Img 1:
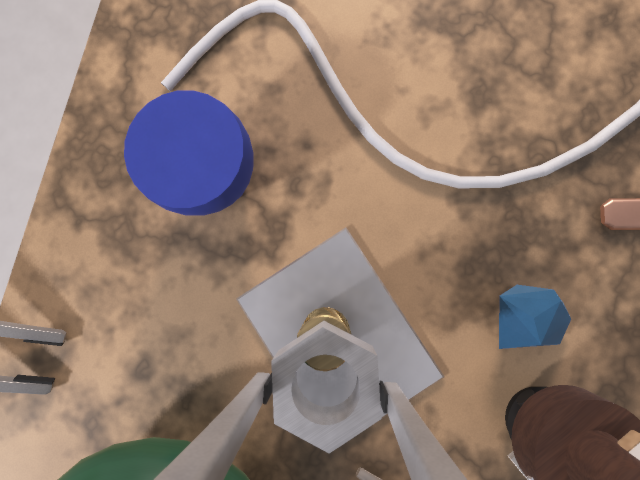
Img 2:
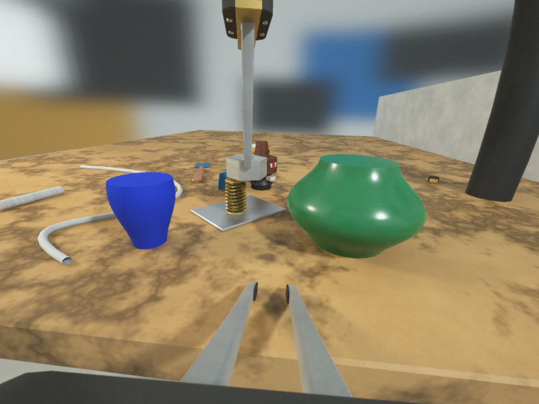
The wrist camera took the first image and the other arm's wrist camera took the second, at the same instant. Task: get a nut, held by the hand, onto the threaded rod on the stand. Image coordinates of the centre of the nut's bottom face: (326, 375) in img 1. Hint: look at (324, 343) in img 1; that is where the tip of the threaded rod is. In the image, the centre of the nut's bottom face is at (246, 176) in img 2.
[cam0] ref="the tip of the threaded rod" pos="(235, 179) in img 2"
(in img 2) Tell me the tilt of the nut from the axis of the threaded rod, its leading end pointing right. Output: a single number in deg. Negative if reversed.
0

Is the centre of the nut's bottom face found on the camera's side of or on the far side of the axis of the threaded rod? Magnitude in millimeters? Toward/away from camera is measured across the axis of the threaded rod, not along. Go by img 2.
1.9 mm to the far side

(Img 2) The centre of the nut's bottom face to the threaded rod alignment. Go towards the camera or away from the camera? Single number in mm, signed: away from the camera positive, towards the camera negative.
-1.9

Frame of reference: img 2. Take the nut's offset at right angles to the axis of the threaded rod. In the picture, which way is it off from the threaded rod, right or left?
right

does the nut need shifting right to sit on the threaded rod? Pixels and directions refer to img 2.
no

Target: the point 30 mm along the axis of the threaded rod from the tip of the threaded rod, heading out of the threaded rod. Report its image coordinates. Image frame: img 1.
(322, 358)

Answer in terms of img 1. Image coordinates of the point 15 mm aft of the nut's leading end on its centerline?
(326, 385)

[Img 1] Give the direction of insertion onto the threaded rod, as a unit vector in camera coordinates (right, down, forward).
[0.03, 0.08, 1.00]

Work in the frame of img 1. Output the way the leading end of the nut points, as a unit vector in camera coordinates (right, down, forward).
[0.03, 0.08, 1.00]

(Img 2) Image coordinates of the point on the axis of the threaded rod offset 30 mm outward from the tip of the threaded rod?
(235, 151)

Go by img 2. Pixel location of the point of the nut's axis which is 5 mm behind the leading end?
(246, 171)

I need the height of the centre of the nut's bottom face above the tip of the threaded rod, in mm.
3.0

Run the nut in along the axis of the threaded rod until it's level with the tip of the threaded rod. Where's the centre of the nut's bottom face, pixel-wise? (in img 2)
(247, 178)

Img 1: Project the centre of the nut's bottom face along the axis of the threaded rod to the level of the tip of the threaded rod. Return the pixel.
(326, 373)
